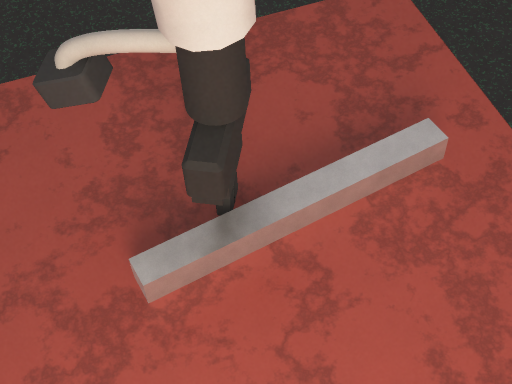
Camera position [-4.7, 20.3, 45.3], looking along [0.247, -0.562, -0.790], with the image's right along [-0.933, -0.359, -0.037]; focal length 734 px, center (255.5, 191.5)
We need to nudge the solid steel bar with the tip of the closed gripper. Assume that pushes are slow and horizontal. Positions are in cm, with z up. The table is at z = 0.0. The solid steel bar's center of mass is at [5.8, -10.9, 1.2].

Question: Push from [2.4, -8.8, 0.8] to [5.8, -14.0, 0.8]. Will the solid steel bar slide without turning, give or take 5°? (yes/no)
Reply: no
